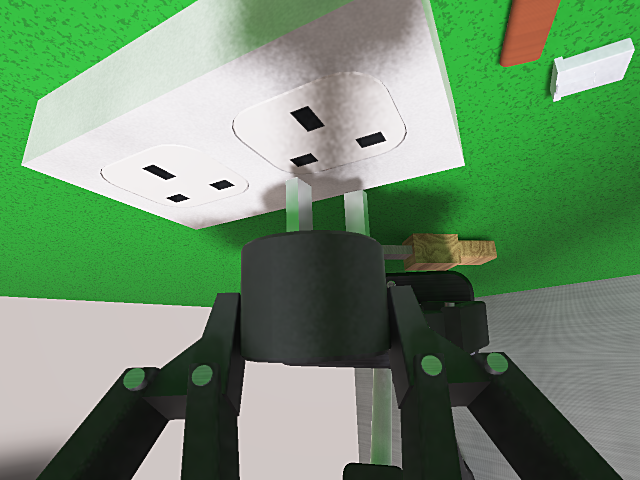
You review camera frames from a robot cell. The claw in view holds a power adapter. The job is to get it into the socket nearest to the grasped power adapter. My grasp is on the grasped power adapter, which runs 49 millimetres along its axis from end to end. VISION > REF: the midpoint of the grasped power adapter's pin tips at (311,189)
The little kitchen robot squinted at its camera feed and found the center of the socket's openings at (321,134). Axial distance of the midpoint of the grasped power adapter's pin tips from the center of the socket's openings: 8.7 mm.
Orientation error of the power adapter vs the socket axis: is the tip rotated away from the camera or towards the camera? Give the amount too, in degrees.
towards, 4°
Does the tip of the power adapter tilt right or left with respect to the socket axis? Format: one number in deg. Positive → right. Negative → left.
-1
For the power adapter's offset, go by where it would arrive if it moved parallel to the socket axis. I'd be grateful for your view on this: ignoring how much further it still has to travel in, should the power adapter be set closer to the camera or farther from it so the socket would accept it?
closer
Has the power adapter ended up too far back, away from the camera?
Yes
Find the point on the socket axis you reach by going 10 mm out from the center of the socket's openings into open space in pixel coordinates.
(322,166)
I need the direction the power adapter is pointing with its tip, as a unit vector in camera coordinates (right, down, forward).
[-0.04, -0.97, 0.23]
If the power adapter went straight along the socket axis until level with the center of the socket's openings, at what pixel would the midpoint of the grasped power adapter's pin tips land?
(310,165)
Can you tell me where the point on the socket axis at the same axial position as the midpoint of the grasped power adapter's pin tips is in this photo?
(322,162)
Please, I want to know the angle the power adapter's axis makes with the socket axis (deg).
4°
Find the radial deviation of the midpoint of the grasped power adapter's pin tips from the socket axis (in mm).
17.0 mm
